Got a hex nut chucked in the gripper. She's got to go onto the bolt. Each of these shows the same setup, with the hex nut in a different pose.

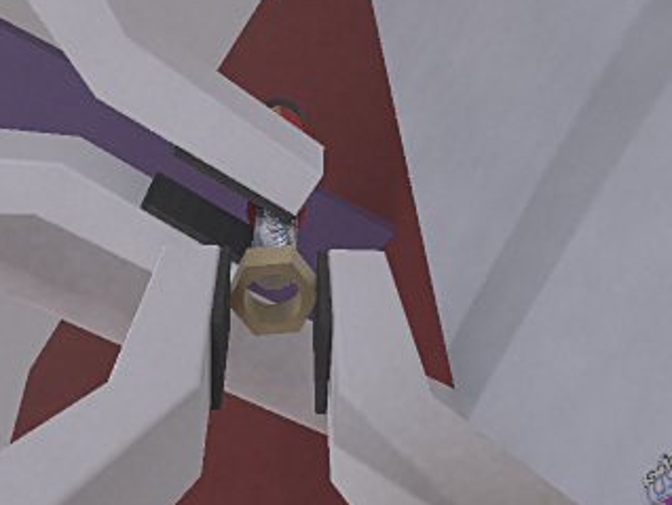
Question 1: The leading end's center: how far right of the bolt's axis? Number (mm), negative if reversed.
0.0
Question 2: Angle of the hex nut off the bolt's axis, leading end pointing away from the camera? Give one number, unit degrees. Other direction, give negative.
0
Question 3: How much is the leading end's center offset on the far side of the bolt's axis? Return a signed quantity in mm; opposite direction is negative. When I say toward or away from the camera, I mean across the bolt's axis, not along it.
0.0
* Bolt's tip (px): (273, 270)
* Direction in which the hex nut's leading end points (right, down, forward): [0.04, -0.49, 0.87]

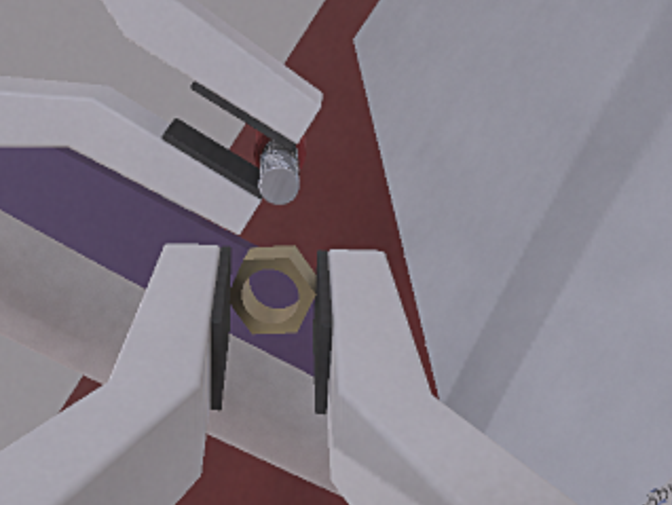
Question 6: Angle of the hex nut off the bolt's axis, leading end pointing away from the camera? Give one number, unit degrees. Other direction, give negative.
2
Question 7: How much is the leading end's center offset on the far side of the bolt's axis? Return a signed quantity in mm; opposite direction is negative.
5.6
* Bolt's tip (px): (278, 186)
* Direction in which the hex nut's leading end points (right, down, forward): [0.18, -0.35, 0.92]

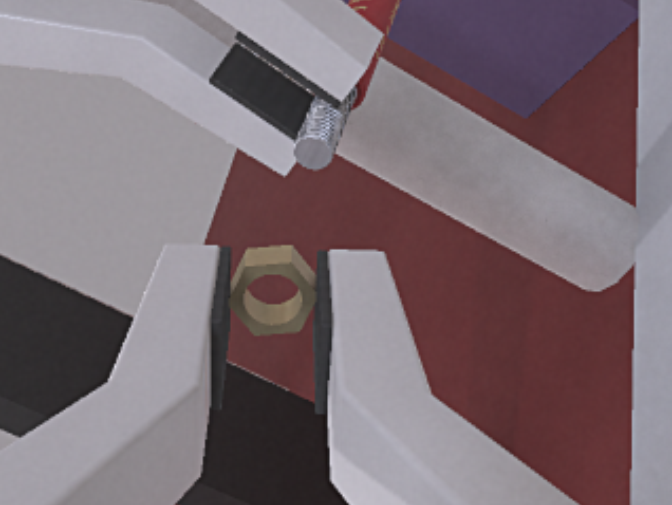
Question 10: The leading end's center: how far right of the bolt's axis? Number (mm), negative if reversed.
1.5
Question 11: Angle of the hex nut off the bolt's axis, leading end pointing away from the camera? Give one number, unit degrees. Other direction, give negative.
18
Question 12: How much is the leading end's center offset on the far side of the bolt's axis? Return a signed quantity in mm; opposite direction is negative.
0.6
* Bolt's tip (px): (312, 153)
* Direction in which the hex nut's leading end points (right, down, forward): [0.04, -0.49, 0.87]

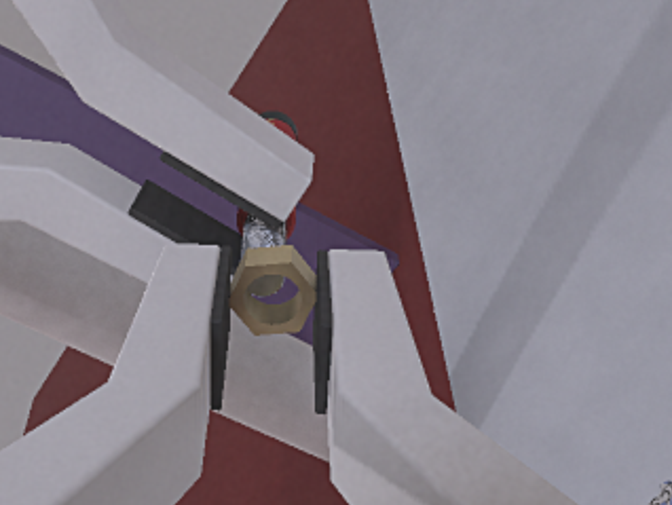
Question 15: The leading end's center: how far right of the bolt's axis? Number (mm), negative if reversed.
1.5
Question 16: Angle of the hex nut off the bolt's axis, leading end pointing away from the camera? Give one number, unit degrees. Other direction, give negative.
-2
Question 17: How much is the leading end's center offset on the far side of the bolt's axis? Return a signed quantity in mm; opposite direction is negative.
0.0
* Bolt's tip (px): (261, 276)
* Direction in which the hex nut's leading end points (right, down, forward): [0.04, -0.49, 0.87]

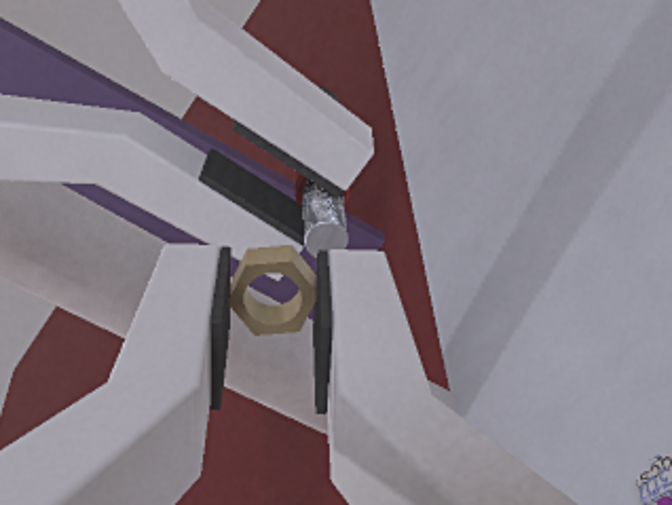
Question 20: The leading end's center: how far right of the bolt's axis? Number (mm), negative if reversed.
-6.9
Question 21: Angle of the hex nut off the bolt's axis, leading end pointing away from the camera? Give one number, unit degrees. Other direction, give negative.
1
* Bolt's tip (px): (326, 241)
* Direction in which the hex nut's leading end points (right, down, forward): [0.04, -0.47, 0.88]

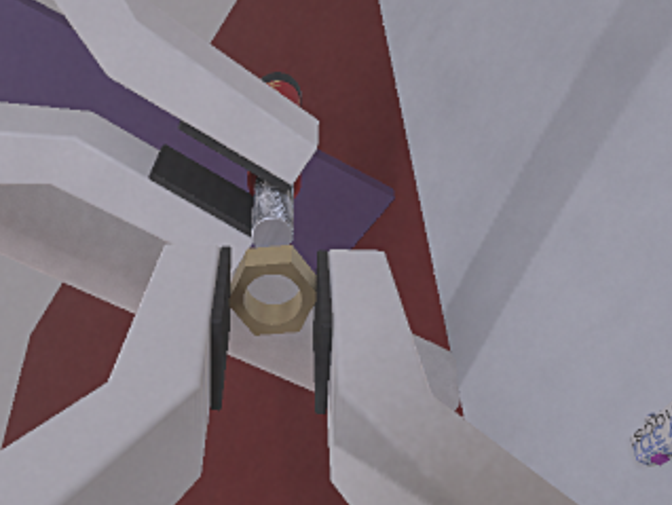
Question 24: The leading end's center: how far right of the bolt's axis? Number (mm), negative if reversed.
0.4
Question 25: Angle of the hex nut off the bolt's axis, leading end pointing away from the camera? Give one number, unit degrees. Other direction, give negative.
2
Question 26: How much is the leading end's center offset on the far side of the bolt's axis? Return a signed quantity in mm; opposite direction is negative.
-1.3
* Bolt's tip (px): (272, 236)
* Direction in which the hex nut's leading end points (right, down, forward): [0.04, -0.49, 0.87]

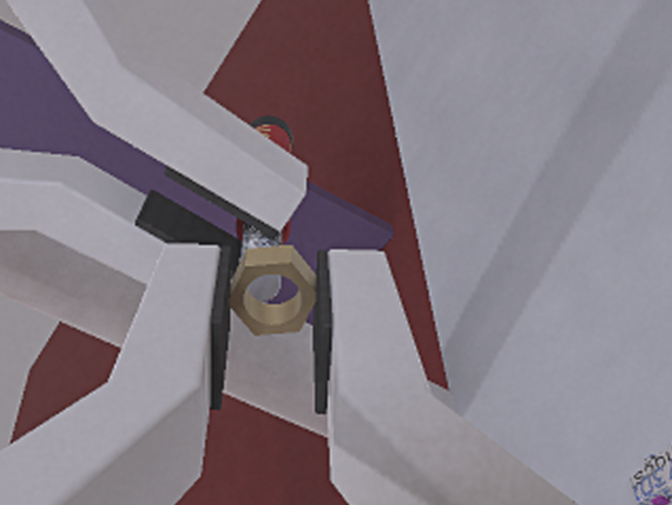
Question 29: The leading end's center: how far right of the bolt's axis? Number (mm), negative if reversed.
1.8
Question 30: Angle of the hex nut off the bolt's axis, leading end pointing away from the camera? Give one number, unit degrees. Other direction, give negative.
0
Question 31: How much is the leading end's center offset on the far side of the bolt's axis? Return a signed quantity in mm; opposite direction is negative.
-5.4
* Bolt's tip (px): (259, 283)
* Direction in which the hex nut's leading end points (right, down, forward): [0.04, -0.49, 0.87]

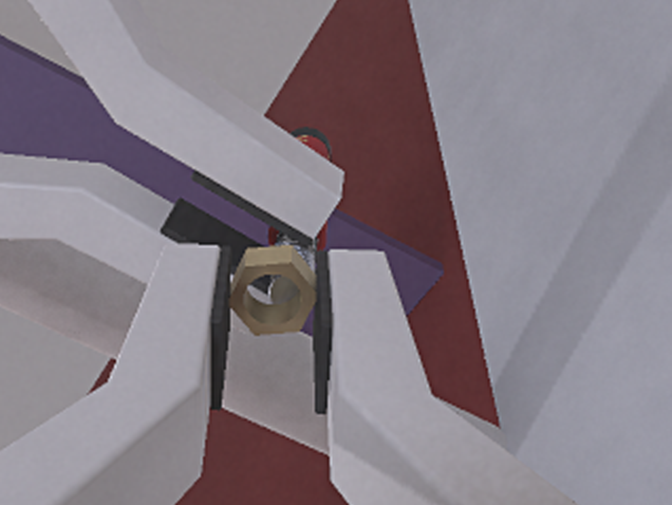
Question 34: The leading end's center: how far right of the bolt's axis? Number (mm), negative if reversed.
-2.4
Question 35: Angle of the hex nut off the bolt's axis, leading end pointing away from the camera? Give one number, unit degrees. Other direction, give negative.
-2
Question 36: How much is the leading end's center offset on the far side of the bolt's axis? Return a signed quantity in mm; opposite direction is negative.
-2.2
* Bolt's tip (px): (291, 294)
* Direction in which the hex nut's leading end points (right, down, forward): [0.04, -0.49, 0.87]
